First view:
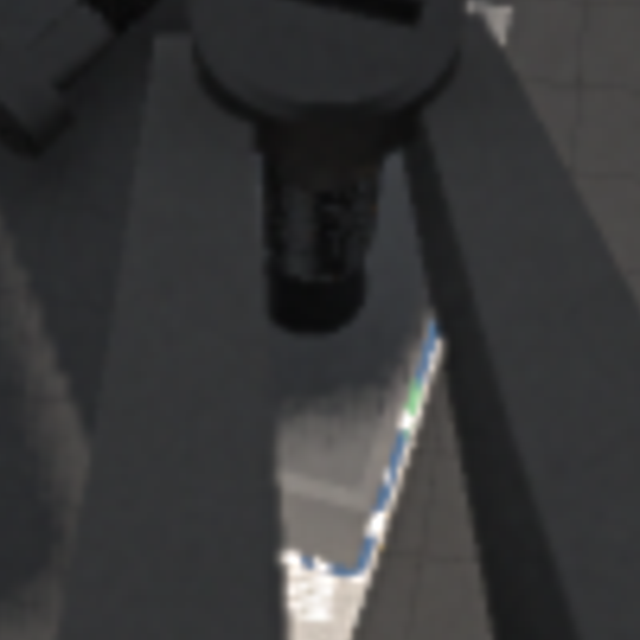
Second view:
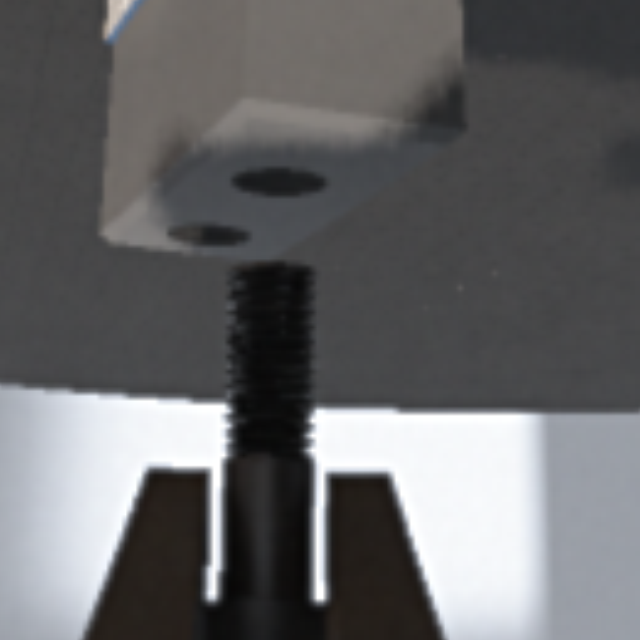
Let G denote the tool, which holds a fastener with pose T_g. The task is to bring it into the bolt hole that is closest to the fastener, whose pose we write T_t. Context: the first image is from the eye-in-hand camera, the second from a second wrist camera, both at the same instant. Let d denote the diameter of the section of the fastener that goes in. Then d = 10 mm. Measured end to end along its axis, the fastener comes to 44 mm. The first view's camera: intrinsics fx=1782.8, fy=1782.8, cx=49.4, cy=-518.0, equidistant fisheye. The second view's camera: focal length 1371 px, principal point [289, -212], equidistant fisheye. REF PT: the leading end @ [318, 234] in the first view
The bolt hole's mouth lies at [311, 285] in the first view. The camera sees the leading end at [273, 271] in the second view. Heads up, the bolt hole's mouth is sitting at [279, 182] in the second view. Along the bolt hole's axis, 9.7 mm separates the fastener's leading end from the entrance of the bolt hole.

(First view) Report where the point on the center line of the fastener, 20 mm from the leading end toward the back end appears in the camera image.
[322, 139]

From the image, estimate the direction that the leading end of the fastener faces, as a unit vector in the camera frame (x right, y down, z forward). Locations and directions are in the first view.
[0.11, 0.72, 0.68]

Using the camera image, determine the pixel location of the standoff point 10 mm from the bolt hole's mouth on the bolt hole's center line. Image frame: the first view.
[313, 246]

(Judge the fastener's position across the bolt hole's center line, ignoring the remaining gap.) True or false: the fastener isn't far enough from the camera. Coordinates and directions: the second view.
False

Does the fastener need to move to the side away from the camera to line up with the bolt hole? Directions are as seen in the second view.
No

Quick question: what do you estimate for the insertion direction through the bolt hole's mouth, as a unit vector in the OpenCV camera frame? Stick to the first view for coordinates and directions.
[0.11, 0.72, 0.68]

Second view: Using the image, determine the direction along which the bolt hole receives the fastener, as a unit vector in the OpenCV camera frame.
[0.02, -0.83, 0.56]

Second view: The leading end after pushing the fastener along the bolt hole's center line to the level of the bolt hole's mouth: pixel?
[274, 186]

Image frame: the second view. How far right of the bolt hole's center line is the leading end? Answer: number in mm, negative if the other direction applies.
-0.5

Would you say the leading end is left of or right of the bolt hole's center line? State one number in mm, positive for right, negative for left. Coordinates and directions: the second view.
-0.5

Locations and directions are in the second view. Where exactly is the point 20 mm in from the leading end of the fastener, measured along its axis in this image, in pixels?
[269, 456]

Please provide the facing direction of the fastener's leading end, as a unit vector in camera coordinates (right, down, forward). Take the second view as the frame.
[0.02, -0.83, 0.56]

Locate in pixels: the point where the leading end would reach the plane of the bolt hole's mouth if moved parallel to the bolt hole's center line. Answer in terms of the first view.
[316, 272]

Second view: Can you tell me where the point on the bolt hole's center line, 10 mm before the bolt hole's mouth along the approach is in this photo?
[277, 272]
